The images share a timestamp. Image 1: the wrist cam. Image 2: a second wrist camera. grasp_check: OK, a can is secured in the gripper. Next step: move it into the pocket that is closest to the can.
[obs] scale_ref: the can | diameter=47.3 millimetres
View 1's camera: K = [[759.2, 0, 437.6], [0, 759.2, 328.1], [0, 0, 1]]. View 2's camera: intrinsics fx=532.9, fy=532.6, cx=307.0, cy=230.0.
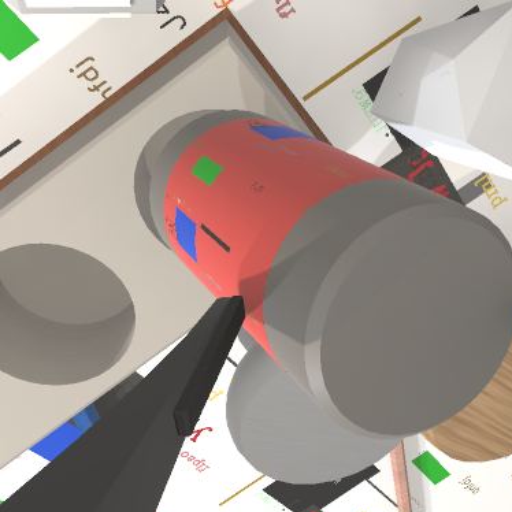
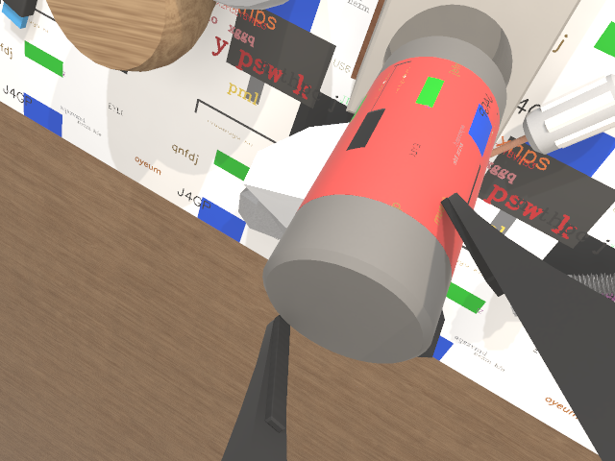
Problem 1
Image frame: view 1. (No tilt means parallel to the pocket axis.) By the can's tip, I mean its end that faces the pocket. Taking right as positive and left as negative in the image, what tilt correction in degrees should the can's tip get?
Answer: 18°

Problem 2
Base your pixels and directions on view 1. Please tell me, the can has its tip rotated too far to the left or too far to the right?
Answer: Too far to the left.

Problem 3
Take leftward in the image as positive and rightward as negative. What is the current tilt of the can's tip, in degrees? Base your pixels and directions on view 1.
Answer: 18°

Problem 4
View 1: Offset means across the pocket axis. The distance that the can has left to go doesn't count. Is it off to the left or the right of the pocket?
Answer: right

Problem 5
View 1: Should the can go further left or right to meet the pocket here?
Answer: left

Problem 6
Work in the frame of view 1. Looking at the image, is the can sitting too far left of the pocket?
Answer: No

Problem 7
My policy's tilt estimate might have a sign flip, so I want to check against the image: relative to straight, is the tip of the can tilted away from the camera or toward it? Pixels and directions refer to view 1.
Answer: The tip is tilted away from the camera.

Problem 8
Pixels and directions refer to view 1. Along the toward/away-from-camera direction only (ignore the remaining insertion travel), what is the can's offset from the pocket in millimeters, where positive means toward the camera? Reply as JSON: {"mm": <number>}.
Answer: {"mm": 2.9}

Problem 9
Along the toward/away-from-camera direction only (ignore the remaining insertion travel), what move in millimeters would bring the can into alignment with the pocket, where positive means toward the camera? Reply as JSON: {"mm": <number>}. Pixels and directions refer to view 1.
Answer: {"mm": -2.9}

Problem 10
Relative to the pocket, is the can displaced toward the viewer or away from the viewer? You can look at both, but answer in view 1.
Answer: Toward the viewer
